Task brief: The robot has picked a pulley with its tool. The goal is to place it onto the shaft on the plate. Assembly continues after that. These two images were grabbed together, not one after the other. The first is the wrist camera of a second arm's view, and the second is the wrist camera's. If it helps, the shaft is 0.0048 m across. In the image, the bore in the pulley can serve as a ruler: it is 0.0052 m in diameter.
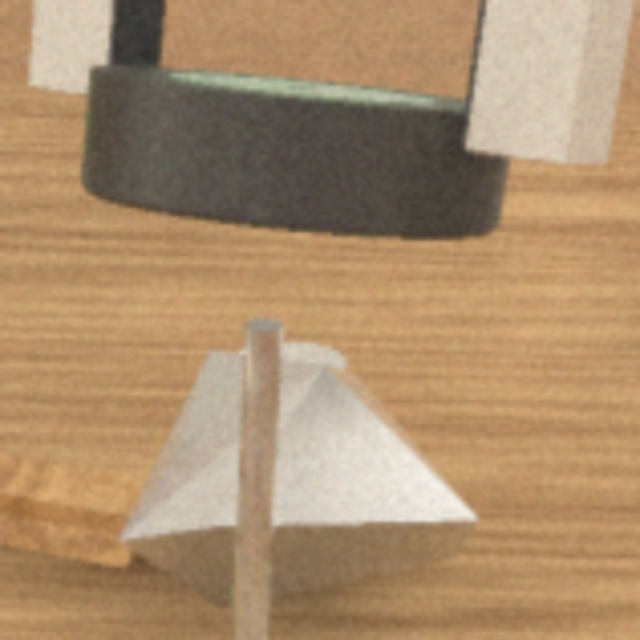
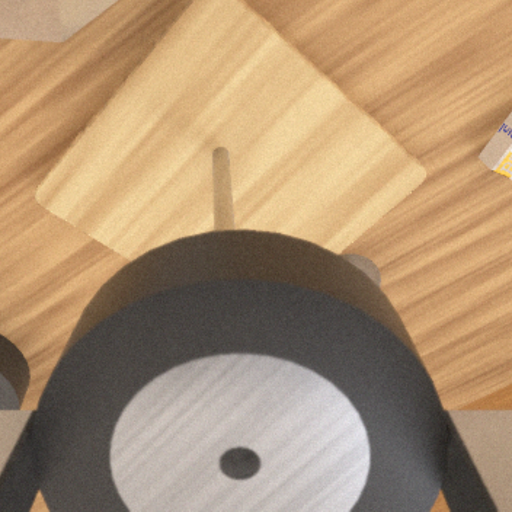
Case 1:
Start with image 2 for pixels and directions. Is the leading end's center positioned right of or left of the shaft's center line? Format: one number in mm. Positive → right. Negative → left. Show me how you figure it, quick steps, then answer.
Leading end at (239, 384), shaft at (229, 327)
Gap along the axis ≈ 13.8 mm
Pushed straight on, it lands at (235, 316)
Its miss has a component of 6.9 px right
Scale that way ≈ 5.79 px/mm
Offset = 6.9 / 5.79 = 1.2 mm
So: 1.2
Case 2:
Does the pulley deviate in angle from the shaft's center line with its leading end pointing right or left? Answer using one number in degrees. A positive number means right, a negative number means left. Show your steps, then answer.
Leading end at (239, 384)
10 mm back along its center line: (239, 438)
If it were straight, that would be at (244, 448)
The difference has a component of 3.6 px left
At about 7.64 px/mm, that's 3.6 / 7.64 = 0.5 mm
Its back end leans asin(0.5 / 10) = 3° that way, so its leading end points right
So: 3
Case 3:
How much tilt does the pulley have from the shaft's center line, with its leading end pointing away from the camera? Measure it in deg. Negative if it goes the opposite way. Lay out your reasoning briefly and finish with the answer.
If it were straight, the pulley would be seen about 51° from end-on
It's seen about 40° from end-on
Its back end leans 51 - 40 = 11° closer to the camera, so its leading end points farther from the camera
So: 11
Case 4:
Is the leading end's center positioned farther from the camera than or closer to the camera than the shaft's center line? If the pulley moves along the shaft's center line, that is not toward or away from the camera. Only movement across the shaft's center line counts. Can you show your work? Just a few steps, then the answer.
Image 2: leading end at (239, 384), shaft at (229, 327)
Image 1: leading end at (288, 210), shaft at (264, 324)
Let g be the gap along the axis, d the offset away from image 2's camera, and s the offset to the right in image 2
s ≈ 1.2 mm
In image 2 it looks 8.3 mm out along the axis: 0.71 g + 0.7 d - 0.01 s = 8.3
In image 1 it looks 13.5 mm out along the axis: 0.95 g - 0.27 d - 0.18 s = 13.5
Solving: g = 13.8 mm, d = -2.2 mm
So: closer
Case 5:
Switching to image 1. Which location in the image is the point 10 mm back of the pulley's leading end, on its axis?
(298, 122)
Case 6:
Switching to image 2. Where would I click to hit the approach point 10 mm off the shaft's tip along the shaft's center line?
(231, 374)
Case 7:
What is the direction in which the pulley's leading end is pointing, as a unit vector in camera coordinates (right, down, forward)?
[0.00, -0.29, 0.96]
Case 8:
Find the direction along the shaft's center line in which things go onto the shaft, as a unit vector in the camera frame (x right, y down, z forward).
[-0.05, -0.47, 0.88]
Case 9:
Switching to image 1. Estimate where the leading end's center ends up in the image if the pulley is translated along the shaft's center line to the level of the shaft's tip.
(282, 322)
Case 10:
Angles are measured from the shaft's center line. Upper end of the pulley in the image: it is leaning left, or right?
right
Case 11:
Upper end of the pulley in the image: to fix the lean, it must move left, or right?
left
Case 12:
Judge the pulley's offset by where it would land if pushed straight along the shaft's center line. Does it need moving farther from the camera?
No.
